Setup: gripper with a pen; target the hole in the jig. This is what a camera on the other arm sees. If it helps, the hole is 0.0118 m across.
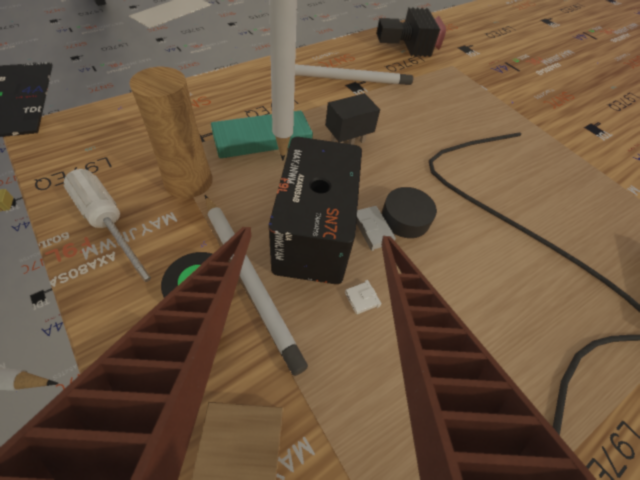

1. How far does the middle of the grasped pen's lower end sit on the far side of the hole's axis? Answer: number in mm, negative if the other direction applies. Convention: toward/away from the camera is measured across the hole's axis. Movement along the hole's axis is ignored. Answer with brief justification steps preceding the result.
Bottom at (282,160), hole at (320,185)
Gap along the axis ≈ 26.2 mm
Pushed straight in, it lands at (282,192)
Its miss has a component of 9.8 px nearer to the camera
Scale that way ≈ 1.19 px/mm
Offset = 9.8 / 1.19 = 8.2 mm
=> -8.2
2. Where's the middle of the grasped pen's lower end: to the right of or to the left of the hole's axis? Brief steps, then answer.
Bottom at (282,160), hole at (320,185)
Gap along the axis ≈ 26.2 mm
Pushed straight in, it lands at (282,192)
Its miss has a component of 36.9 px to the left
Scale that way ≈ 1.62 px/mm
Offset = 36.9 / 1.62 = 22.8 mm
=> Left
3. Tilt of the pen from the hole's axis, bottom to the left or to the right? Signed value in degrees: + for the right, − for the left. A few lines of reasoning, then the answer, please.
Bottom at (282,160)
50 mm back along its center line: (282,73)
If it were straight, that would be at (282,73)
The difference has a component of 0.5 px to the right
At about 2.31 px/mm, that's 0.5 / 2.31 = 0.2 mm
Its rear end leans asin(0.2 / 50) = 0° that way
=> 0
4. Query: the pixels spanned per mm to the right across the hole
1.6
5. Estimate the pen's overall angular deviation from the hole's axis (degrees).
0°
